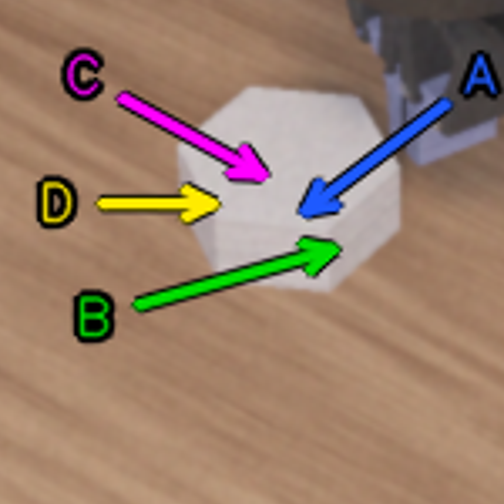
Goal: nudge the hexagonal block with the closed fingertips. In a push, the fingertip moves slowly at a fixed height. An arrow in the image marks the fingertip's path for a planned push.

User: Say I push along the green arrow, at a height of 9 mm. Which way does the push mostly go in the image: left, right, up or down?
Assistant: right

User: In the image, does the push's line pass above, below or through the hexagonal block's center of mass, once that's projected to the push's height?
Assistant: Below it

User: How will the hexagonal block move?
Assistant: It slides, and turns counterclockwise by about 40° (seen from above).
